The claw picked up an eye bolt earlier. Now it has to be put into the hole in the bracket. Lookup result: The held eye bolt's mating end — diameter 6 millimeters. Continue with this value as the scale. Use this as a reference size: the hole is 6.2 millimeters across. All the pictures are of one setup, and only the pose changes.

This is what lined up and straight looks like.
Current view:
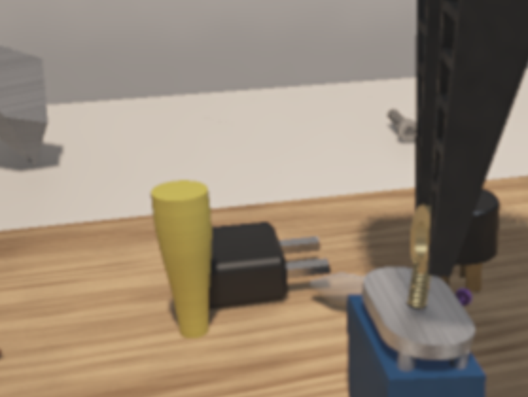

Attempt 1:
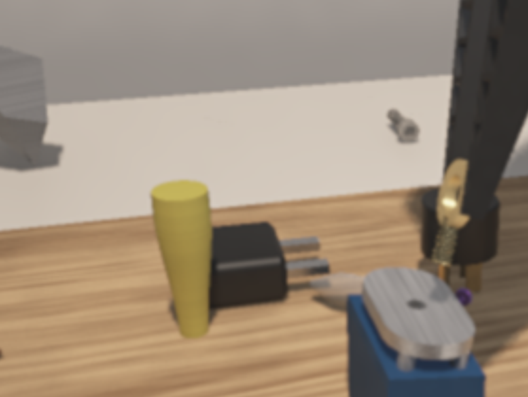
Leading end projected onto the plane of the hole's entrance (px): (433, 308)

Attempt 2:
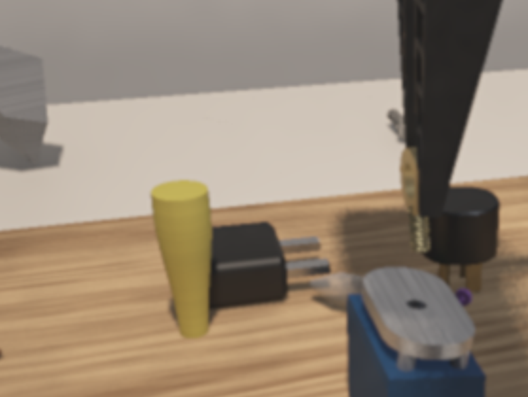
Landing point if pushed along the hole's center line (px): (413, 294)

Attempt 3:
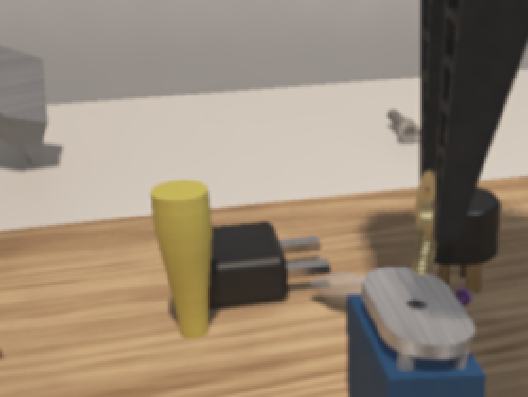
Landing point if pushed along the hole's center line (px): (416, 304)
